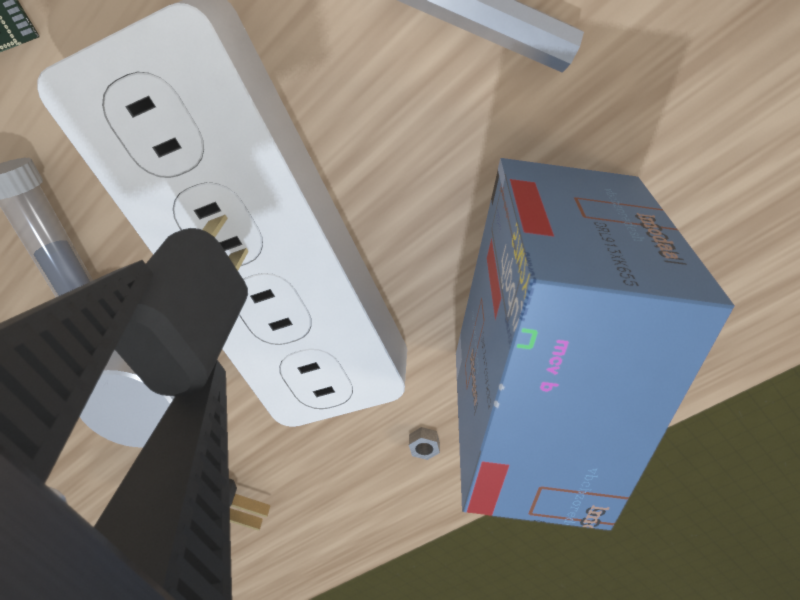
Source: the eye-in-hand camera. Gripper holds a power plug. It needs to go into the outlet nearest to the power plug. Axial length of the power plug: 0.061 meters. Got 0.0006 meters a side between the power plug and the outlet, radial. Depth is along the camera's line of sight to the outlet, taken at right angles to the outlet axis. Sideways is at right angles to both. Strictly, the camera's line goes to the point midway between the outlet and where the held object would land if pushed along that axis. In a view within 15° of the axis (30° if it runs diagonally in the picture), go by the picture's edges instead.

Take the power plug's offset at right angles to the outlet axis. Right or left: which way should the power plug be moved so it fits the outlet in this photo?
left
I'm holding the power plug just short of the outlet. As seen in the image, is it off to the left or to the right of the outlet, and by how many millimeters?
To the right, 4.1 mm
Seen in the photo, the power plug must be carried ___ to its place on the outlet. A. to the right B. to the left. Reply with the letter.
B
